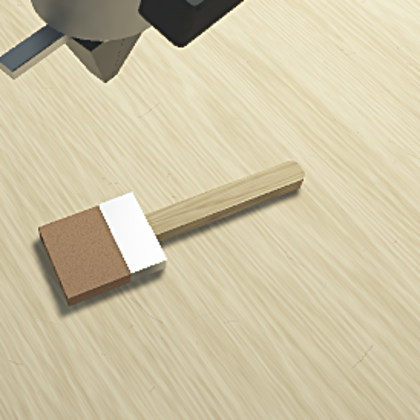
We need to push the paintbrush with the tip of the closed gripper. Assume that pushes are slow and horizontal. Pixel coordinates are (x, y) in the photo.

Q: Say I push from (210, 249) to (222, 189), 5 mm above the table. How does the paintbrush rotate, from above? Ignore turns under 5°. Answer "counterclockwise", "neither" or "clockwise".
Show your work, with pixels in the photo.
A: In the photo, it goes mostly up.
The center of mass is at (149, 229).
The push's line passes right of the center of mass.
Pushing up, right of the center of mass, turns it counterclockwise.
Answer: counterclockwise
